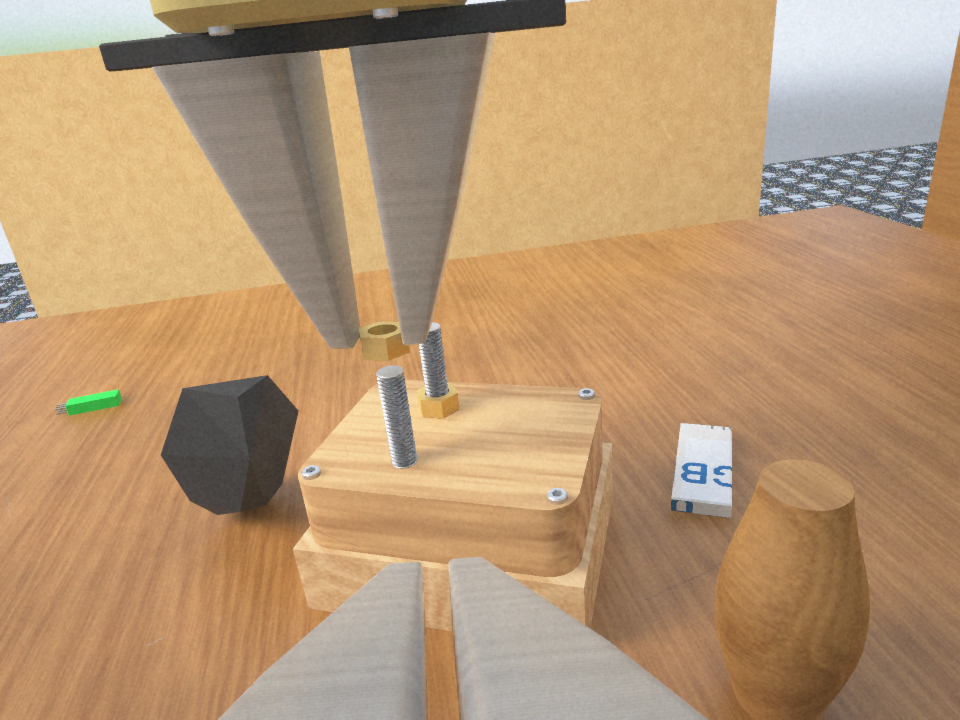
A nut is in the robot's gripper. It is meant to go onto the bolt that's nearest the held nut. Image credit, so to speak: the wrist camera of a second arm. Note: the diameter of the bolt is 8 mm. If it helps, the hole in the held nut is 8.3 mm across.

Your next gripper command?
Swing the nut's upper end 2° closer to the camera, pivoting on its leading end. Move the nut 1.4 mm closer to the camera. Then push it straight on.
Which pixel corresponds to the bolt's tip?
x=389, y=371
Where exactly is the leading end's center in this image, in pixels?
x=385, y=352
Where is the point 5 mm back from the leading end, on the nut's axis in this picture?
x=383, y=335
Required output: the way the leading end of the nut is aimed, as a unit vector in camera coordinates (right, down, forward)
[0.07, 0.92, 0.39]
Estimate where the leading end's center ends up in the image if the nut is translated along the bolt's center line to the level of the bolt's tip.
x=388, y=369
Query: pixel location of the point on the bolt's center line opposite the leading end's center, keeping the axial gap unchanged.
x=386, y=354
